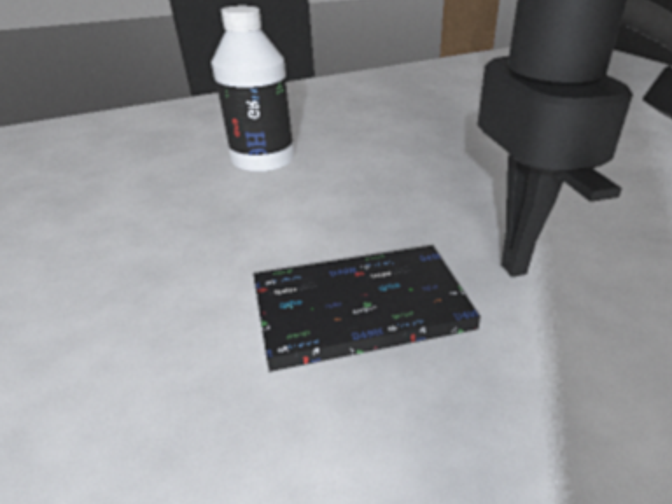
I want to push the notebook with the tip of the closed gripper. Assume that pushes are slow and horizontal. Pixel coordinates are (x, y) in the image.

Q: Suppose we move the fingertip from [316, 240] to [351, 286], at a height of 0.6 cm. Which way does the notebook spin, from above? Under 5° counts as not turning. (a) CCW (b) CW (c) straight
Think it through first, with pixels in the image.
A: In the image, it goes mostly down.
The center of mass is at [361, 300].
The push's line passes through the center of mass.
Pushing down, through the center of mass, slides it with almost no turn.
Answer: c
